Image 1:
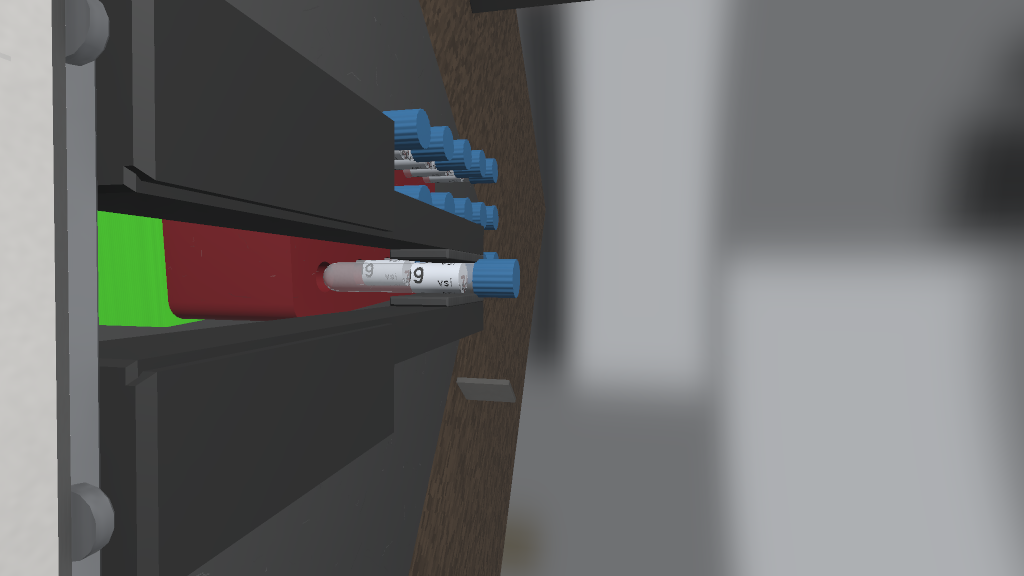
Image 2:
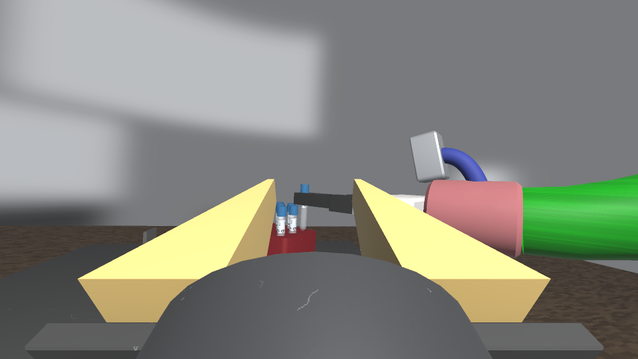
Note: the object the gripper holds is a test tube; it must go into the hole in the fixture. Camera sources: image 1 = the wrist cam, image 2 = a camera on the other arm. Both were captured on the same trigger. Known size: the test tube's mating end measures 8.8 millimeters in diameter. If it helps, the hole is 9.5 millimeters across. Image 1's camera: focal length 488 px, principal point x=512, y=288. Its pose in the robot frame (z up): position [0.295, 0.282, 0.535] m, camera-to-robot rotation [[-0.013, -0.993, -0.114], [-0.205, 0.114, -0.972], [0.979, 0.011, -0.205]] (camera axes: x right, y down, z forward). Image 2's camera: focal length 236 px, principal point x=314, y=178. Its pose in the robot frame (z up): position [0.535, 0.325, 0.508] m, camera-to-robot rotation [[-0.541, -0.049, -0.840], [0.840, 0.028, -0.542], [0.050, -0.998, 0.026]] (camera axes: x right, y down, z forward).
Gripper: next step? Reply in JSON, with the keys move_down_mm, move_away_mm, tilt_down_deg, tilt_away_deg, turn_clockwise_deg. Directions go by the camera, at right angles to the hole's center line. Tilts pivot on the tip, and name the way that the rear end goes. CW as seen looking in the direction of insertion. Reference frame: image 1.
{"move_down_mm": 0.0, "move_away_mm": -0.1, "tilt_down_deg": 0, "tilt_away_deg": 0, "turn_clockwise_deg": 0}
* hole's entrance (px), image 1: x=325, y=276
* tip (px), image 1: x=325, y=276
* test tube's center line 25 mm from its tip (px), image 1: x=401, y=277
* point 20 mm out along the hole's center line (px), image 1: x=385, y=277
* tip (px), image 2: x=302, y=230
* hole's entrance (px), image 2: x=302, y=230
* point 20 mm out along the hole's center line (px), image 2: x=303, y=214
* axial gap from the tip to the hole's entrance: 0.2 mm
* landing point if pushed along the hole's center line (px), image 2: x=302, y=230
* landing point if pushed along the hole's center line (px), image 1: x=325, y=276
